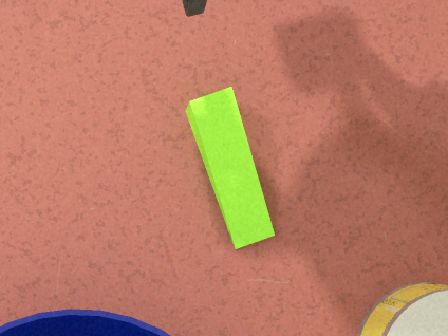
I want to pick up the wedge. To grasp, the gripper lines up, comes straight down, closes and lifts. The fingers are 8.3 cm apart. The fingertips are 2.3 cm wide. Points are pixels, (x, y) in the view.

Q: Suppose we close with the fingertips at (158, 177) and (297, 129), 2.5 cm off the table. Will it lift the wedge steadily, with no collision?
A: No.
